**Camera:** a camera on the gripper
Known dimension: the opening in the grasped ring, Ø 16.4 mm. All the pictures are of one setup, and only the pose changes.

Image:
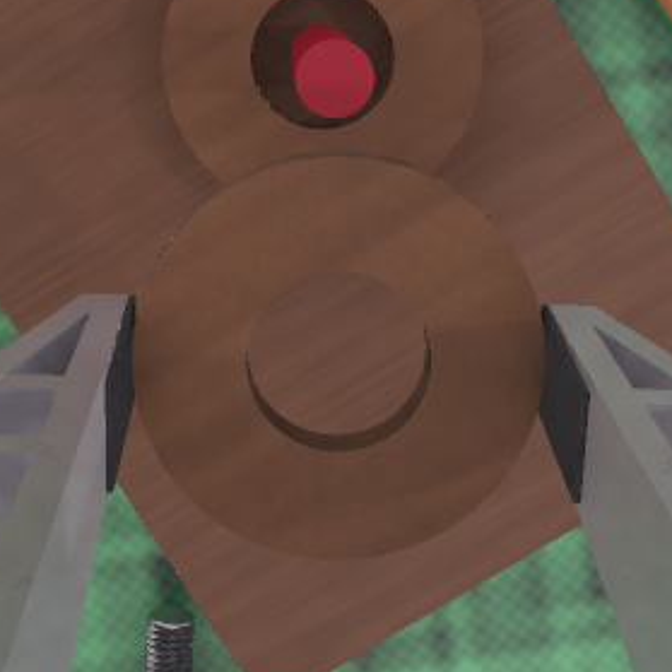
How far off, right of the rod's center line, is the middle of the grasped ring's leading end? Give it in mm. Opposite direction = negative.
0.2
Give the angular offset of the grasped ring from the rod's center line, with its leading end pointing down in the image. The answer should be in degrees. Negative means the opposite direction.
0
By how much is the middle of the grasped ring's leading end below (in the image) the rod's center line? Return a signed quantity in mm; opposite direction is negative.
24.6
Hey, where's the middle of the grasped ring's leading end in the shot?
(336, 348)
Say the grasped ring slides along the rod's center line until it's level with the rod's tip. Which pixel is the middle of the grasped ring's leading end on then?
(336, 345)
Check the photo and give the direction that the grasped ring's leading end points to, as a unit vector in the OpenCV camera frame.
[0.00, -0.14, 0.99]
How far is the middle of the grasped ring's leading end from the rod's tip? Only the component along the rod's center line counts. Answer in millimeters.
Unclear from nearly end-on: probably 0 to 6 mm. A side view would help.

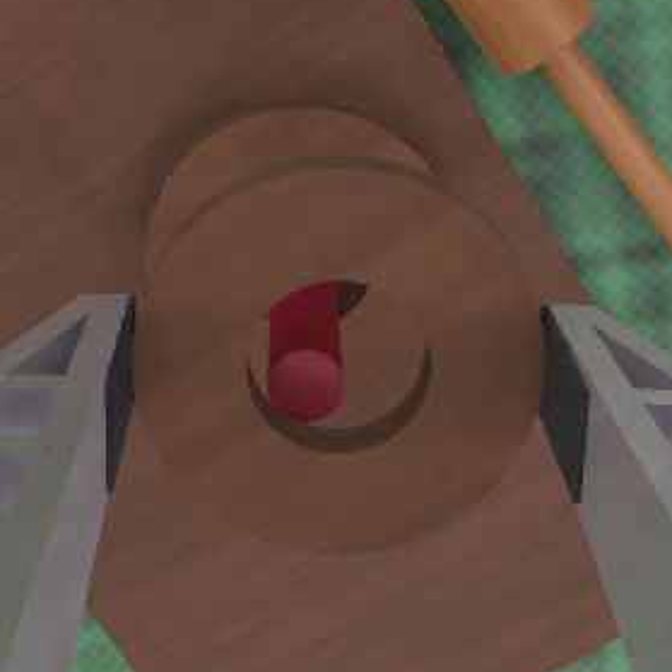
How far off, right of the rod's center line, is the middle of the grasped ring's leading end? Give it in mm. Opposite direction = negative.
3.0
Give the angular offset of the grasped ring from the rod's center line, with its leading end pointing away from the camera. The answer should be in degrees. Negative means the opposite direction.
0
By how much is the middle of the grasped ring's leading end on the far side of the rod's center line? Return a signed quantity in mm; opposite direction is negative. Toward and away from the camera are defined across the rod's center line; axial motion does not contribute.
-3.9
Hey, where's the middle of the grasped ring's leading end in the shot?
(336, 346)
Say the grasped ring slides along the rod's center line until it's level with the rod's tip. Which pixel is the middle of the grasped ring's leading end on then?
(336, 345)
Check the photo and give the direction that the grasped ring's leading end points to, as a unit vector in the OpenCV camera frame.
[0.00, -0.27, 0.96]
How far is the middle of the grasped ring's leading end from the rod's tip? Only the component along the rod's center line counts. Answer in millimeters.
0.3 mm

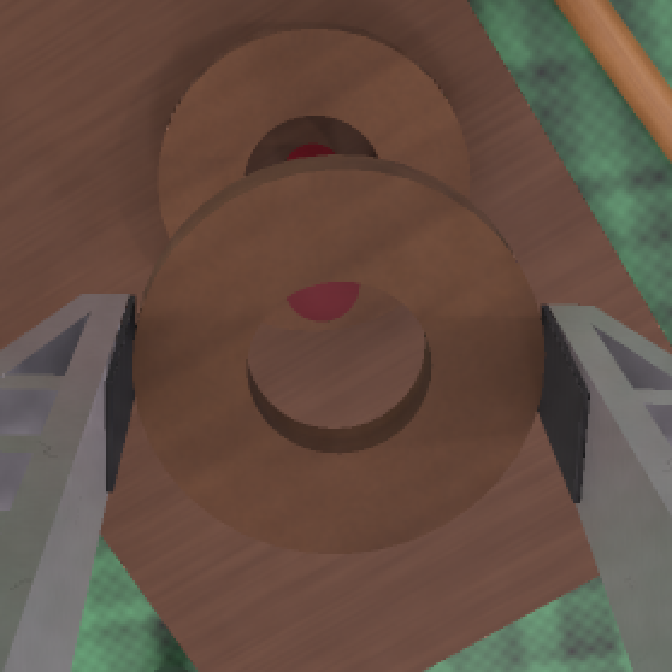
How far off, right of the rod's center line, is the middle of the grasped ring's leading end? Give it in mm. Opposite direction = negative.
0.8
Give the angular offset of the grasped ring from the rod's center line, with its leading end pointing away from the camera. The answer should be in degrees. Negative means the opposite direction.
-1
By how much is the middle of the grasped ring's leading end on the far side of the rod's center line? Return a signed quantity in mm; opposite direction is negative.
4.3
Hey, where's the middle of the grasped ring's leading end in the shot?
(335, 346)
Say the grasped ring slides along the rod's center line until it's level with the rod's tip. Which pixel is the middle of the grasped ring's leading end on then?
(334, 327)
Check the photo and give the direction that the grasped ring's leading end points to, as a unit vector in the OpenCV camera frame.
[-0.03, -0.28, 0.96]
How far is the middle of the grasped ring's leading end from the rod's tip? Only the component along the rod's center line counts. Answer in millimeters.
5.0 mm

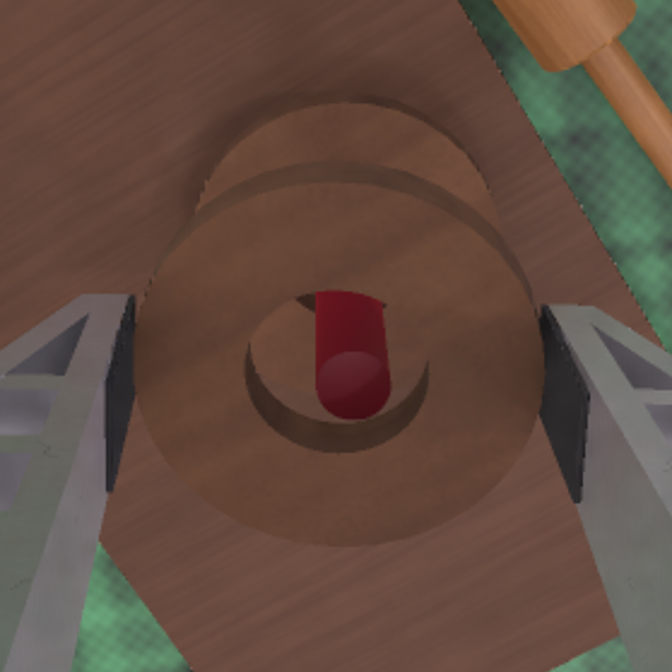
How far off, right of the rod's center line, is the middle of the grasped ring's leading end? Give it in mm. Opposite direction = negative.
-1.2
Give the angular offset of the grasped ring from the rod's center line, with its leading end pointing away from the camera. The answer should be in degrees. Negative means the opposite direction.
-5
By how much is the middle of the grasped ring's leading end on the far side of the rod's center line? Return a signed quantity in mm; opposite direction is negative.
-5.6
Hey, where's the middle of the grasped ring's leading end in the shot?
(338, 345)
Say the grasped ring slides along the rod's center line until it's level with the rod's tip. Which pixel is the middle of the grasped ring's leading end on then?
(338, 332)
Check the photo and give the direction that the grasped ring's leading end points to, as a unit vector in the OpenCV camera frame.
[0.07, -0.38, 0.92]
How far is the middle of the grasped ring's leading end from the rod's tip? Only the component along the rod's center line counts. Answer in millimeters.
3.2 mm

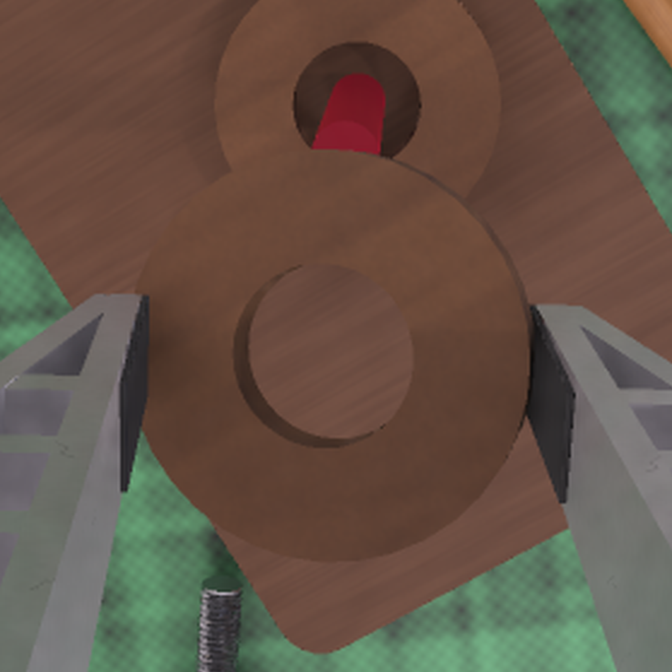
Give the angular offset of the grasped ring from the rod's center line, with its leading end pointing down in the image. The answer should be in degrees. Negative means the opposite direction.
10
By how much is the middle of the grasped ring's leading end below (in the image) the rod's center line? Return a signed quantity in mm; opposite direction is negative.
14.1
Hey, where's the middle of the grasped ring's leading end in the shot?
(334, 349)
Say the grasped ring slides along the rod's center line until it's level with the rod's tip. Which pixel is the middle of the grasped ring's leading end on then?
(344, 285)
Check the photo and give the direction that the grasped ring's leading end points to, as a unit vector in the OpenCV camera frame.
[0.25, -0.02, 0.97]
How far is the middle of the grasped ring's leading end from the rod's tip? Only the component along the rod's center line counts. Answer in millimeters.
Unclear from nearly end-on: probably 12 to 30 mm. A side view would help.

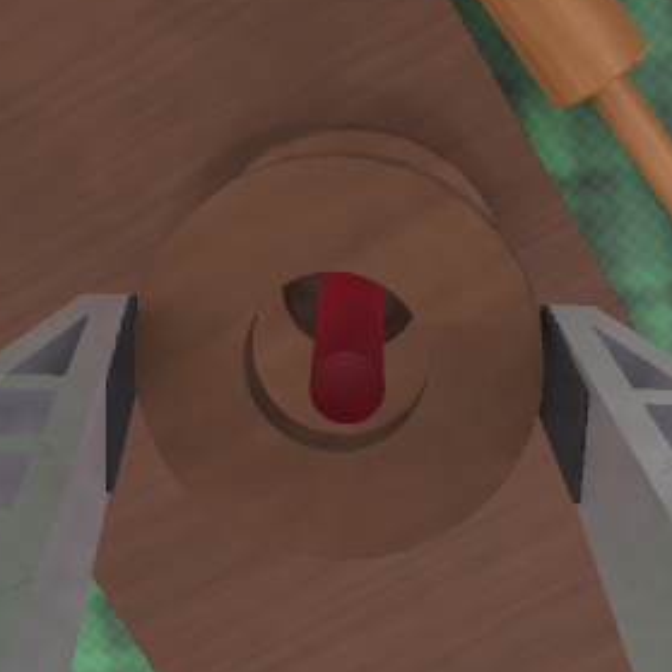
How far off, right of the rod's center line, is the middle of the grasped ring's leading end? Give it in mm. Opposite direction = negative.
-0.8
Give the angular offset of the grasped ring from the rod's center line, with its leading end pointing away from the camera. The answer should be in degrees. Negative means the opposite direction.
3
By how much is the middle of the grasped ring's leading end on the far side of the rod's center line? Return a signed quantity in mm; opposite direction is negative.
-4.6
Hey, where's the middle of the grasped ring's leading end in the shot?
(340, 348)
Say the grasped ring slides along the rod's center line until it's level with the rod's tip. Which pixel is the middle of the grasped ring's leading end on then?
(341, 340)
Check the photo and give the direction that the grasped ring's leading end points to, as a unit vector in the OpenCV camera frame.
[0.14, -0.14, 0.98]
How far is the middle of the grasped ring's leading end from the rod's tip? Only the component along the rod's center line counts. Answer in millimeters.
2.4 mm

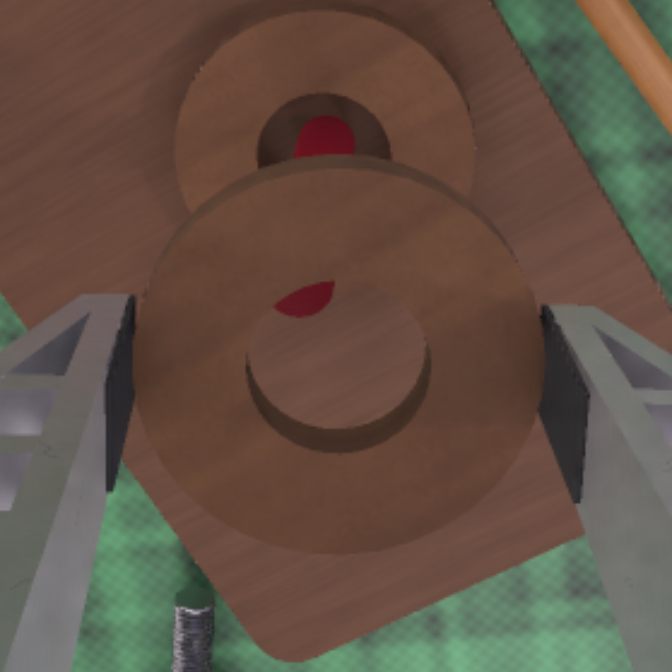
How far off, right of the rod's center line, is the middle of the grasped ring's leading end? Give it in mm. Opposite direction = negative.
4.6
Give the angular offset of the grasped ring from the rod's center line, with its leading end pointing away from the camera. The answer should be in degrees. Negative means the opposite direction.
6
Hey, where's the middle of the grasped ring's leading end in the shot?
(336, 346)
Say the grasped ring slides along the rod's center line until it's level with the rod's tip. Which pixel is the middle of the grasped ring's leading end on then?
(344, 289)
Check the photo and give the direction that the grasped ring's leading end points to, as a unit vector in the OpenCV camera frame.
[0.00, -0.27, 0.96]
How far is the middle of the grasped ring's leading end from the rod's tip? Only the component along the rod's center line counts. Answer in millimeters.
12.6 mm

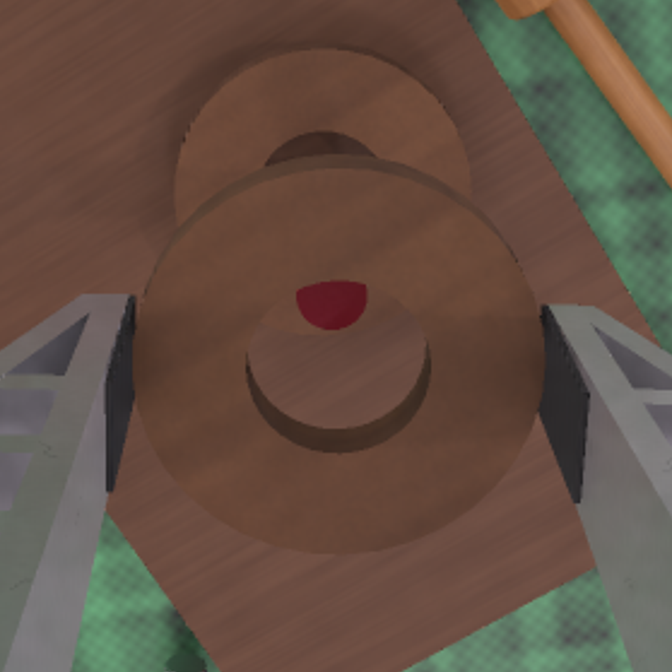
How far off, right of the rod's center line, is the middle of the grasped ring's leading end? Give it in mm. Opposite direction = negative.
0.0
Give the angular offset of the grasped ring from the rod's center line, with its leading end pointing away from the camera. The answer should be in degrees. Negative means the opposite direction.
0
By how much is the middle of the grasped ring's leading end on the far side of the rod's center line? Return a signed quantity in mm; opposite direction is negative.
0.0
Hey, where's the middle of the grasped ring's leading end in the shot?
(336, 346)
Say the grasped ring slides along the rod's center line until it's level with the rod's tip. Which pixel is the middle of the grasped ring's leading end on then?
(331, 296)
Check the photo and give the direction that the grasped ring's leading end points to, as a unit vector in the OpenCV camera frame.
[0.00, -0.27, 0.96]
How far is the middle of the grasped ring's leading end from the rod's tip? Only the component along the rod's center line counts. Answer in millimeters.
13.9 mm
